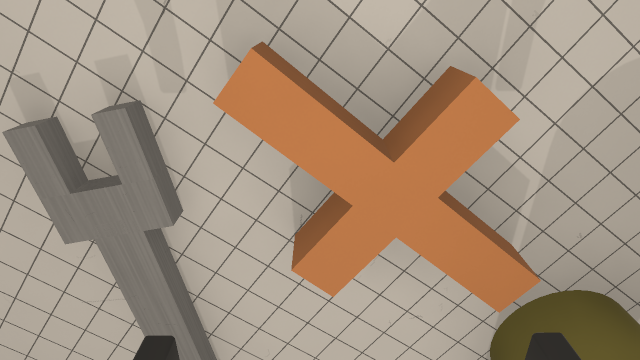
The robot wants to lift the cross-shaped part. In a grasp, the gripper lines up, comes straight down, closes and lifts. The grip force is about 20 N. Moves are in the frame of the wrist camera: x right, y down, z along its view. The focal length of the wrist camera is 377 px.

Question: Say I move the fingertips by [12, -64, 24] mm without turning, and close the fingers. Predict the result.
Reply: It's held firmly, and lifts cleanly.

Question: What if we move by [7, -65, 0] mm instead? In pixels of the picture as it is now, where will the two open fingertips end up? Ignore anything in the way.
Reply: [201, 142] and [549, 140]
